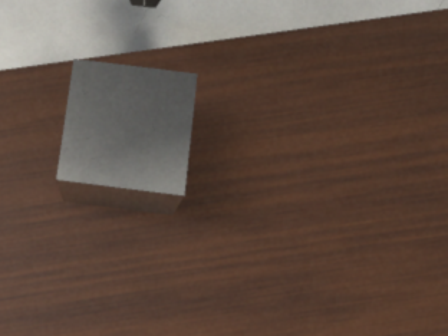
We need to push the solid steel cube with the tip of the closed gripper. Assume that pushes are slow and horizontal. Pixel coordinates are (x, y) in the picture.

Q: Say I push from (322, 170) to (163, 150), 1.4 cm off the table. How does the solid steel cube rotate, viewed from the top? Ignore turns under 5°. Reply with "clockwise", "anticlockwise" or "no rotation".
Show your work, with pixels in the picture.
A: In the picture, it goes mostly left.
The center of mass is at (126, 141). Projected to the push's height, it's at (125, 145).
The push's line passes through the center of mass.
Pushing left, through the center of mass, slides it with almost no turn.
Answer: no rotation
